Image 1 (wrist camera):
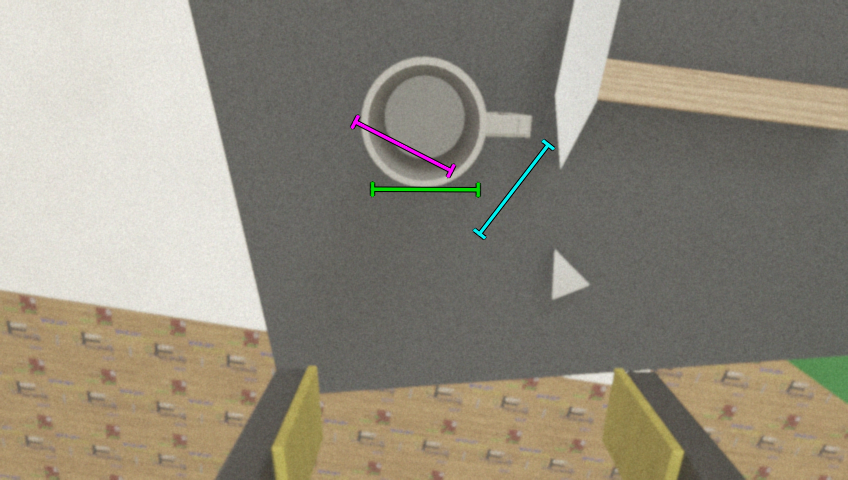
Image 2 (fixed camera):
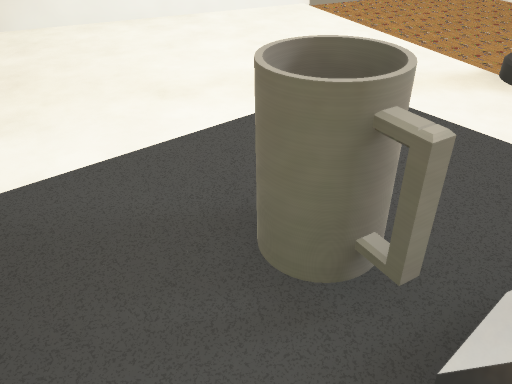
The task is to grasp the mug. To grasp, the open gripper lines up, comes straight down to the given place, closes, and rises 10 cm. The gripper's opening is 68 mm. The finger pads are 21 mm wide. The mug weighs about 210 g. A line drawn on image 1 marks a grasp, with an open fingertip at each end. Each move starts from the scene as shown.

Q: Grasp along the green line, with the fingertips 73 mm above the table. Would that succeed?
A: No

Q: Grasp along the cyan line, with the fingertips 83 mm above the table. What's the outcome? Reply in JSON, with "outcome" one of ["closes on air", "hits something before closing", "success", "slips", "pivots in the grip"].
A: {"outcome": "closes on air"}
